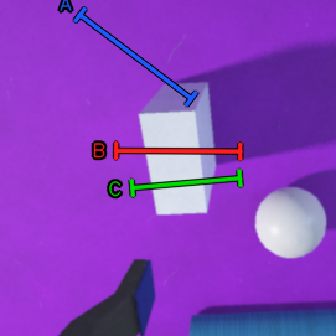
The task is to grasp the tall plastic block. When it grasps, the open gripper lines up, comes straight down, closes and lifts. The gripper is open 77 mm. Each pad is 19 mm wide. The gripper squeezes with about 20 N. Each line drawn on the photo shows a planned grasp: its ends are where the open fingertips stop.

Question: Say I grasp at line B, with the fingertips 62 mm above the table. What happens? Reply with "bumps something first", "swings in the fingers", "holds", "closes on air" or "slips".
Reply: holds
